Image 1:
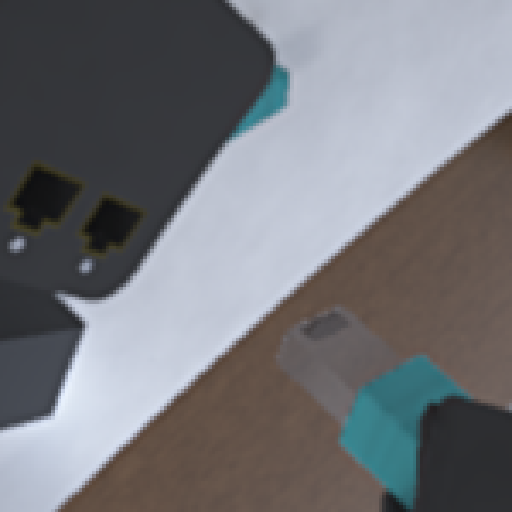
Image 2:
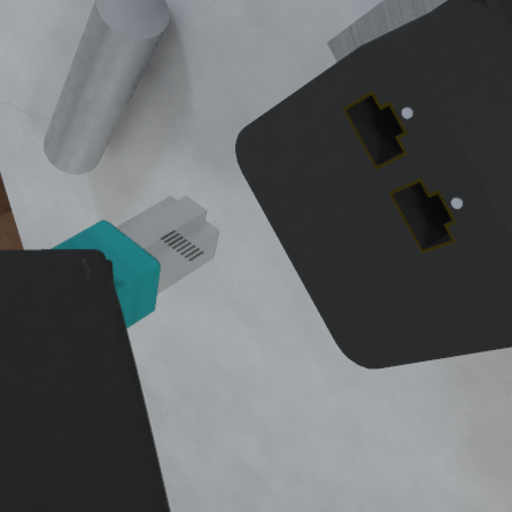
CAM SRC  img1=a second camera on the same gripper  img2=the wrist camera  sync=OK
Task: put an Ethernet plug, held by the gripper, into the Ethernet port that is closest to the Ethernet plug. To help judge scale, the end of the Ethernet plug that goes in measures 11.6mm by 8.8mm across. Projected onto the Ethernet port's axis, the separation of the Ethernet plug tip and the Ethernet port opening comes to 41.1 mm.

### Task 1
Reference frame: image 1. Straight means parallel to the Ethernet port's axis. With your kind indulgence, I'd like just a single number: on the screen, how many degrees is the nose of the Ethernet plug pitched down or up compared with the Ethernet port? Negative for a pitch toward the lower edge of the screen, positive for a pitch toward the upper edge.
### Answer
+3°

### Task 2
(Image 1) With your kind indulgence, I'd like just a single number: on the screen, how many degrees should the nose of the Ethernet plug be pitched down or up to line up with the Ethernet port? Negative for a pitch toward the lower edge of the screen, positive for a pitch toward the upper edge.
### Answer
-3°

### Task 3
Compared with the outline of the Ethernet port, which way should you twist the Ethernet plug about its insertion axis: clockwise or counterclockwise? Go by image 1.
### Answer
Twist it clockwise.

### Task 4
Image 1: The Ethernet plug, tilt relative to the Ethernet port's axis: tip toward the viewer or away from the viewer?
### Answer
away

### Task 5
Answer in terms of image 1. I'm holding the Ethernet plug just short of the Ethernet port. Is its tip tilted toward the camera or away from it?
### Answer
Away from the camera.

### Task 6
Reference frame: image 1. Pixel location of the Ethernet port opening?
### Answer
(112, 222)

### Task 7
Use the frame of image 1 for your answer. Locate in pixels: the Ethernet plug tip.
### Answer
(308, 333)

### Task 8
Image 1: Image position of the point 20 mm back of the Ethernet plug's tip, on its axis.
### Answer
(403, 419)

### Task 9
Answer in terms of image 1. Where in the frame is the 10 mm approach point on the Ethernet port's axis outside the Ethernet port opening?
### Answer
(150, 253)

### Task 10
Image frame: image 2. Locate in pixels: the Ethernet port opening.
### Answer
(374, 131)

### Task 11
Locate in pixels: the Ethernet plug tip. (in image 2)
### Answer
(193, 226)

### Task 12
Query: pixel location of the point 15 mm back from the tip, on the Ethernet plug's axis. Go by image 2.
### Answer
(130, 264)

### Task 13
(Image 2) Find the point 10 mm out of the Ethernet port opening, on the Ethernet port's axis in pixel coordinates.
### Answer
(338, 151)

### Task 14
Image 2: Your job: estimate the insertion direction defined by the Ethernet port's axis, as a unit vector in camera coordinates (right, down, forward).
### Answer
[0.81, -0.45, 0.38]

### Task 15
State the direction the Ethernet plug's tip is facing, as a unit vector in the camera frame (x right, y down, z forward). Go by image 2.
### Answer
[0.78, -0.47, 0.43]

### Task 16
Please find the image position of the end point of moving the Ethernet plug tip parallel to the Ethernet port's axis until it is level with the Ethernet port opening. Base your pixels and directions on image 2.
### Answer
(351, 139)

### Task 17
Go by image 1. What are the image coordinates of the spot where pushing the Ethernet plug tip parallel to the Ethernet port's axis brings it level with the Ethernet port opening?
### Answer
(135, 194)
